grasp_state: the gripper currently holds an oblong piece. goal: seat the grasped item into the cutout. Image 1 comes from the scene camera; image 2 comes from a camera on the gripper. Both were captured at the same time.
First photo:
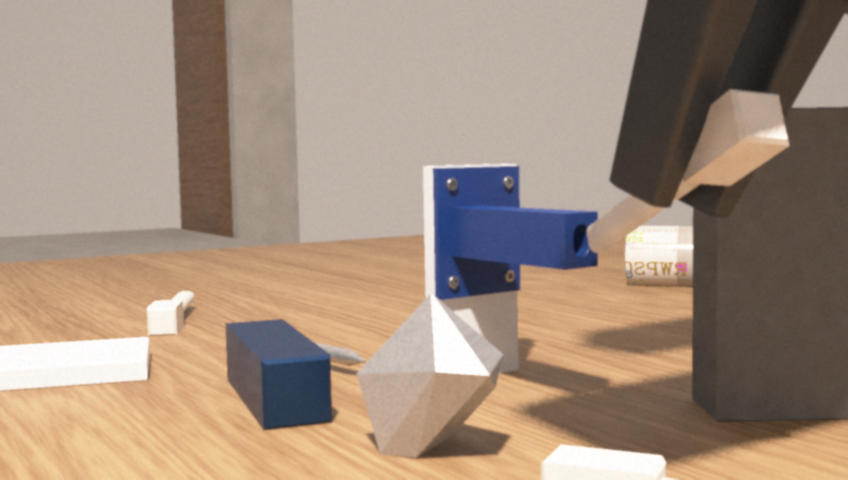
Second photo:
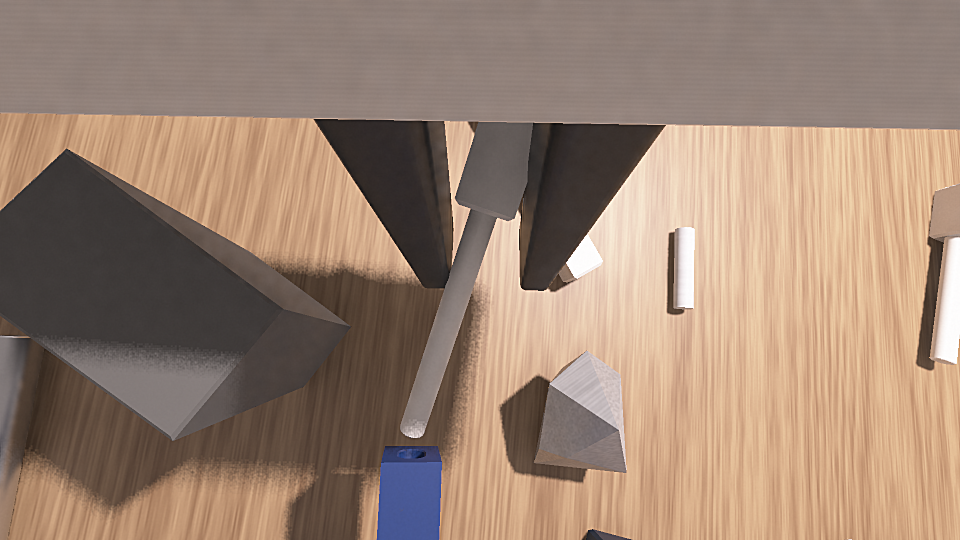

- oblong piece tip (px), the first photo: (596, 239)
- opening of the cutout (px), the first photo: (581, 240)
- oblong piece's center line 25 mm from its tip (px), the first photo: (641, 205)
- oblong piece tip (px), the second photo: (413, 427)
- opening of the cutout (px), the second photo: (411, 453)
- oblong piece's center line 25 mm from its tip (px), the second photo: (445, 330)
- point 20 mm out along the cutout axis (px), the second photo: (415, 365)
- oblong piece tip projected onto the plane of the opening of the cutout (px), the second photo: (411, 454)
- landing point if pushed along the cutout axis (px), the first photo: (581, 237)

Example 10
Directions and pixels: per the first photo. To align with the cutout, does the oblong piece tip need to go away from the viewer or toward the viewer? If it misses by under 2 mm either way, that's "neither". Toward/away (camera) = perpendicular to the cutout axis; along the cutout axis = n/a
neither

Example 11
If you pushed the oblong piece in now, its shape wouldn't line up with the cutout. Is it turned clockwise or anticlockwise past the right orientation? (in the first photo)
It's turned clockwise past it.

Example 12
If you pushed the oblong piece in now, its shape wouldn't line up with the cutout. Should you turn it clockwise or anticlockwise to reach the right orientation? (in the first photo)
Turn it anticlockwise.

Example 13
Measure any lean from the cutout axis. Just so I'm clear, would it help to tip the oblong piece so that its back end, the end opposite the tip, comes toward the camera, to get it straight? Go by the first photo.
No

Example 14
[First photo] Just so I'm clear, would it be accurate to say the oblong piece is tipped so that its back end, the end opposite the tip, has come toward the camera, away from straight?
Yes

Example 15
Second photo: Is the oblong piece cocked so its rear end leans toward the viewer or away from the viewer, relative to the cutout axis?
toward

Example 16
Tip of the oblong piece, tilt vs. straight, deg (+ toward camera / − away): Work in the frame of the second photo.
-25°

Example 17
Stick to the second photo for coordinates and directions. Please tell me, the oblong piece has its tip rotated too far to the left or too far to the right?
Too far to the left.
